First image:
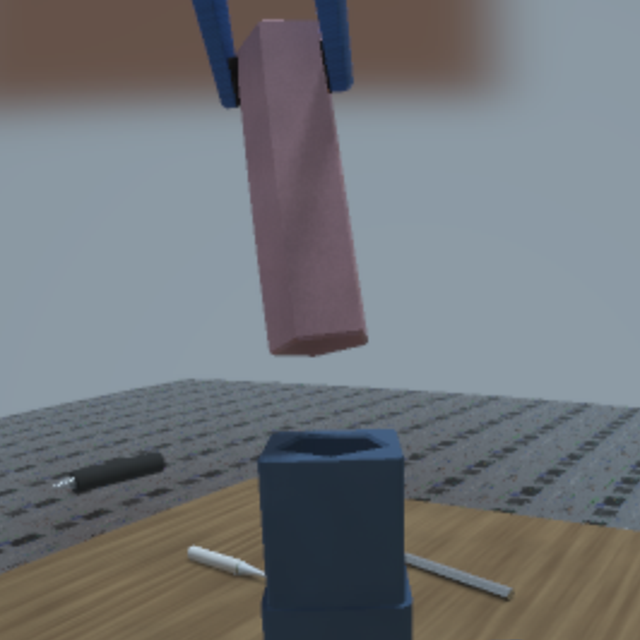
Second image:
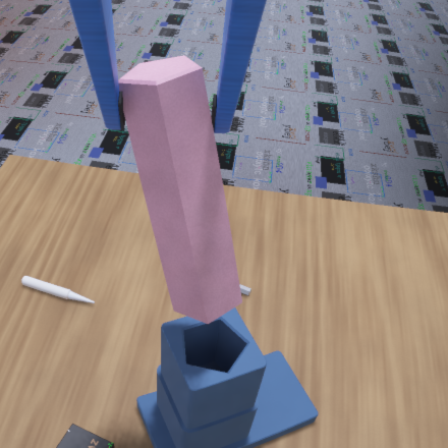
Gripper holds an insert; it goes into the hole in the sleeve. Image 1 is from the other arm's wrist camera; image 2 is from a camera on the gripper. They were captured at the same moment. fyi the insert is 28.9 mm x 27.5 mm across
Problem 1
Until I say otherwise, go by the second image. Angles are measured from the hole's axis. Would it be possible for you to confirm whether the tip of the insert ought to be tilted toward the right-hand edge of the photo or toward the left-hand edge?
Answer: It ought to be tilted toward the left-hand edge.
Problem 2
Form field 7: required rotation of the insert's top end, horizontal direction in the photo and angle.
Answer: Right, 13.8°
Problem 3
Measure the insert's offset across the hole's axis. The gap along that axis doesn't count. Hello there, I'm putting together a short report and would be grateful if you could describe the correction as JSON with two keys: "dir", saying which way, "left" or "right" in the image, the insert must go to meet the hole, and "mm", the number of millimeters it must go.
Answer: {"dir": "right", "mm": 5}
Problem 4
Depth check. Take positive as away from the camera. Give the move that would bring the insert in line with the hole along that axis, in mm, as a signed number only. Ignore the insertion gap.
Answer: -4
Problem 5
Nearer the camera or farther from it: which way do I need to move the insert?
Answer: Nearer the camera.
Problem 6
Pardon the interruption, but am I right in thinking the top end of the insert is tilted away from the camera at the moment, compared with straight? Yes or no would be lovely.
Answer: Yes
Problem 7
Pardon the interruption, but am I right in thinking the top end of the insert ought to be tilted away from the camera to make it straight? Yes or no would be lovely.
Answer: No
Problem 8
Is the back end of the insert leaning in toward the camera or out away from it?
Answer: away
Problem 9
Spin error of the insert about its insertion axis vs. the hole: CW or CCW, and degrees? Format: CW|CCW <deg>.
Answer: CW 22.7
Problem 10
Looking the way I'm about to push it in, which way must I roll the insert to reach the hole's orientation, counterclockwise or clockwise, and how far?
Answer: Counterclockwise, 22.7°.
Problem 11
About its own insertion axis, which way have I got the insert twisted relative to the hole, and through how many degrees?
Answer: Clockwise, through 22.7 degrees.
